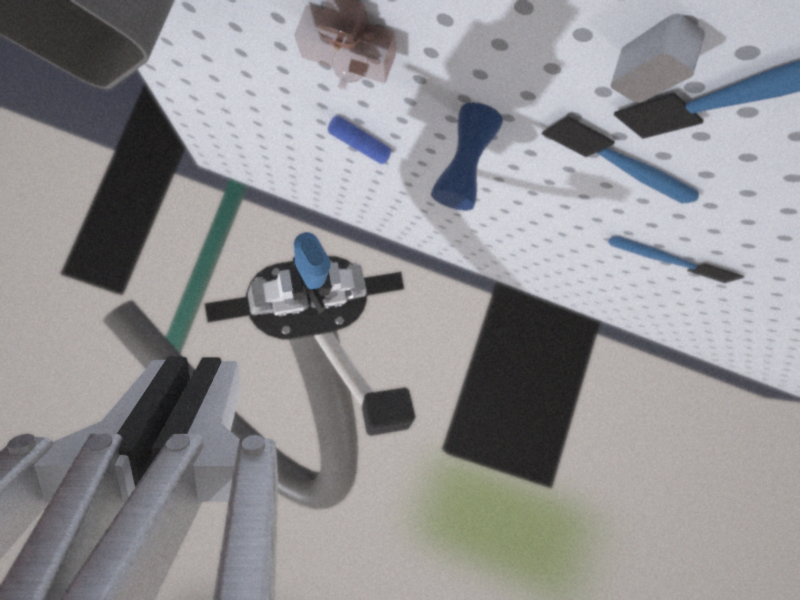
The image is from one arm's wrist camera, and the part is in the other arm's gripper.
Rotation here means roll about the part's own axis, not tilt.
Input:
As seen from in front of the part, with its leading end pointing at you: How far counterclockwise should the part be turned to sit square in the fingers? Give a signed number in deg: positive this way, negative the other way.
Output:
-20
